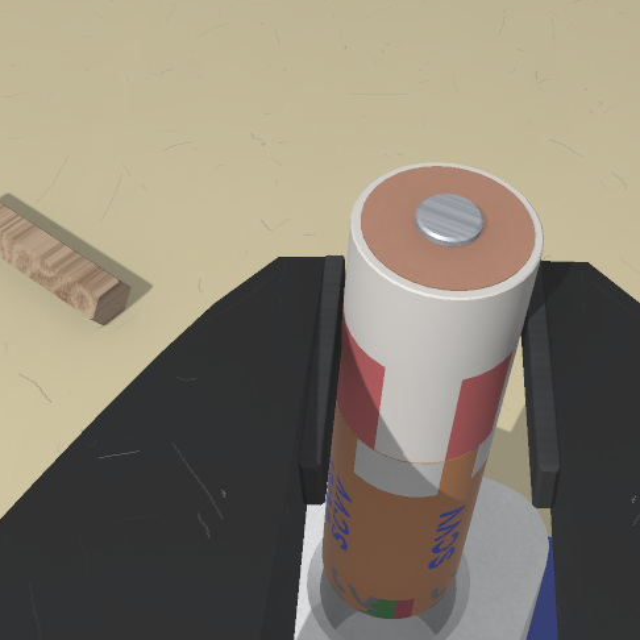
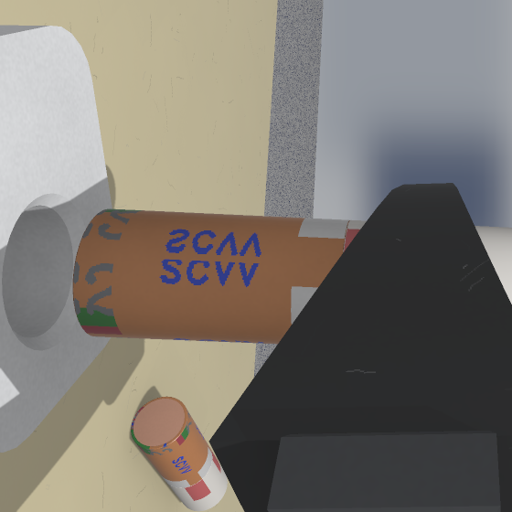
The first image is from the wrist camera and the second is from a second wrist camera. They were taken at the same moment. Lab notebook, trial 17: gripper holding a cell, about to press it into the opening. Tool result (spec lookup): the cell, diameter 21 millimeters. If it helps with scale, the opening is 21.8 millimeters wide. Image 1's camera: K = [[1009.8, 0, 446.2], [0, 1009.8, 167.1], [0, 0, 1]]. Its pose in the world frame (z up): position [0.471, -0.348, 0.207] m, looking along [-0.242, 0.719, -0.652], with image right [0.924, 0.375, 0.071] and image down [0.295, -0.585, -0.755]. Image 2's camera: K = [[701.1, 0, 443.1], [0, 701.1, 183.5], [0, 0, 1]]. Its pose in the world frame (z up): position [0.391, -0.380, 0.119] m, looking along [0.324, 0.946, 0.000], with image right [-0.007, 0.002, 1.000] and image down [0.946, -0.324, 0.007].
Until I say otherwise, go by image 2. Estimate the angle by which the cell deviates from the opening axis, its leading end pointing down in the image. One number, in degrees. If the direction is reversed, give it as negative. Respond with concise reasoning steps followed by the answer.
Leading end at (102, 271)
50 mm back along its center line: (403, 285)
If it were straight, that would be at (403, 274)
The difference has a component of 10.9 px down in the image
At about 6.04 px/mm, that's 10.9 / 6.04 = 1.8 mm
Its tail end leans asin(1.8 / 50) = 2° that way, so its leading end points up in the image
So: -2
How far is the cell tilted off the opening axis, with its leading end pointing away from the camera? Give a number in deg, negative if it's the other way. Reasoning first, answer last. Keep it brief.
If it were straight, the cell would be seen about 64° from end-on
It's seen about 67° from end-on
Its tail end leans 67 - 64 = 3° farther from the camera, so its leading end points closer to the camera
So: -3
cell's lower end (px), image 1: (391, 552)
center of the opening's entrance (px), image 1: (389, 578)
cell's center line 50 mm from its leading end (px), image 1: (427, 342)
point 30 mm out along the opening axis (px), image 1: (396, 472)
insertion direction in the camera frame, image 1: [-0.07, 0.76, 0.65]
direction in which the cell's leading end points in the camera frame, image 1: [-0.12, 0.75, 0.65]
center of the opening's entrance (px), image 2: (50, 270)
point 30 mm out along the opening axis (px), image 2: (231, 272)
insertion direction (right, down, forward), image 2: [-1.00, -0.01, 0.00]
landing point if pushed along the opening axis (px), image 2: (50, 271)
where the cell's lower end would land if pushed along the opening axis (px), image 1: (389, 579)
